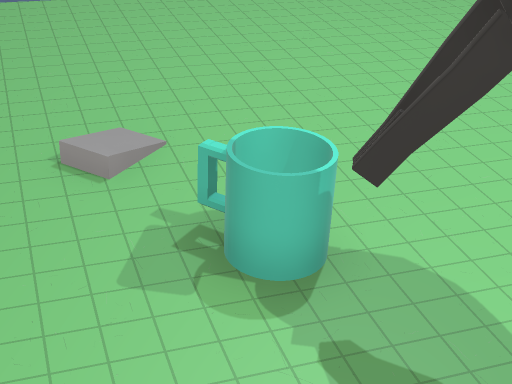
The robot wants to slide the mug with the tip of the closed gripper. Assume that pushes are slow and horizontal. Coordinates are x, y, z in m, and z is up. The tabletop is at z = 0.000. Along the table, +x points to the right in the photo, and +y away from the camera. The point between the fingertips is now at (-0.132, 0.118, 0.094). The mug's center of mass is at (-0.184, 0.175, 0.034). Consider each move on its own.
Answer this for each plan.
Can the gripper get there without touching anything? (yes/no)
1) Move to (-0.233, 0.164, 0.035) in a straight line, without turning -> no
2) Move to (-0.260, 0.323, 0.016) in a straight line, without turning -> no
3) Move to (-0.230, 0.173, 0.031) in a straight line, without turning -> no
